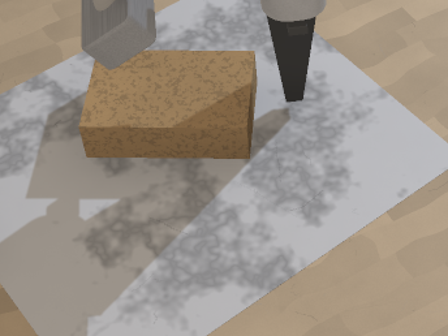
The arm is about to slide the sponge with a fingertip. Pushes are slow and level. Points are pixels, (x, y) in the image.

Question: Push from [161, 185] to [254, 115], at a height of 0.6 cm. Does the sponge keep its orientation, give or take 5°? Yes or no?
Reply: No
